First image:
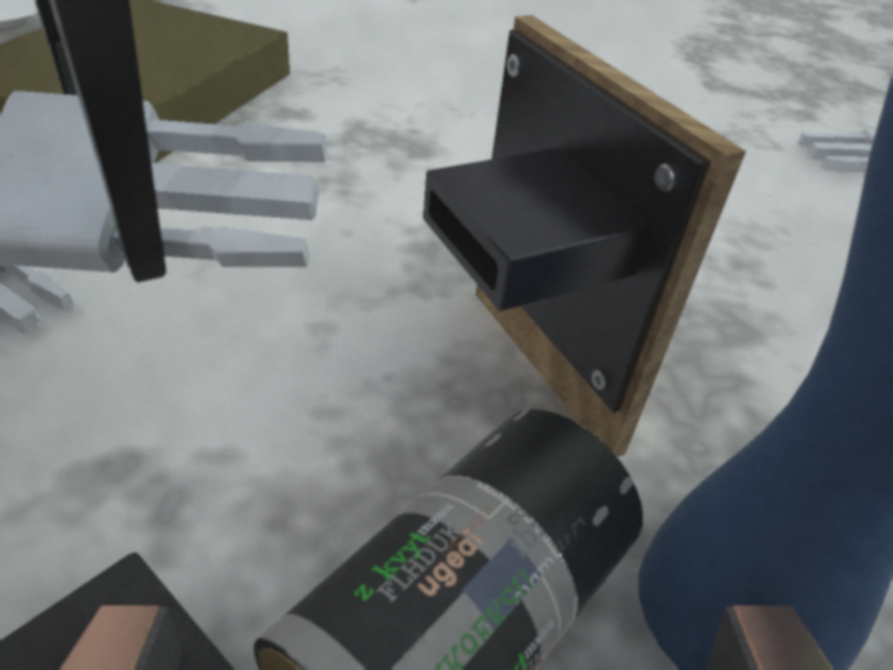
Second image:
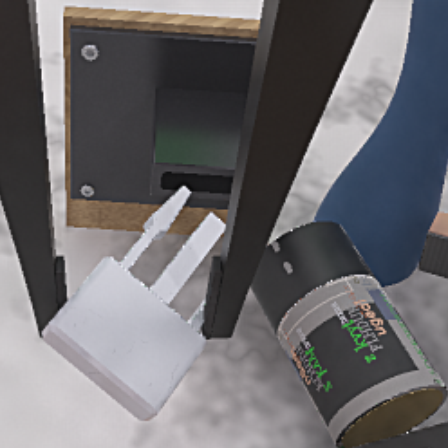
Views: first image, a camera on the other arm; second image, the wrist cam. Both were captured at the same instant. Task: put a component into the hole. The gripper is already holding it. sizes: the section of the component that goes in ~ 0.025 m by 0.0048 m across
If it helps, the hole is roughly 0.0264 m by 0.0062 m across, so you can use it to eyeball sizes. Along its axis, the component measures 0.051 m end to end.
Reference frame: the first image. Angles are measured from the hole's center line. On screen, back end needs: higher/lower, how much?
Lower, 15°

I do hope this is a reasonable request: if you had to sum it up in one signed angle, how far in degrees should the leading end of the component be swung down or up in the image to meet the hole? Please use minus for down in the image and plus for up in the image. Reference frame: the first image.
+15°

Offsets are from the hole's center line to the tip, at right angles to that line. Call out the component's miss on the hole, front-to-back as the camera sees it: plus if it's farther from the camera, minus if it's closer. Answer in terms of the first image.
-6.5 mm

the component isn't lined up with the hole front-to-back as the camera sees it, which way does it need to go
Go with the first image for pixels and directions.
back, away from the camera

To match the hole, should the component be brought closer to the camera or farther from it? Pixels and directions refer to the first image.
Farther

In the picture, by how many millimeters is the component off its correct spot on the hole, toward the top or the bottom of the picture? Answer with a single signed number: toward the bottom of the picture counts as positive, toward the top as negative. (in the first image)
-11.1 mm

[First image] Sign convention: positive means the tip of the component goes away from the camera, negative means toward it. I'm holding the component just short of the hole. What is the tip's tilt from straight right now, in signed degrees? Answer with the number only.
-25
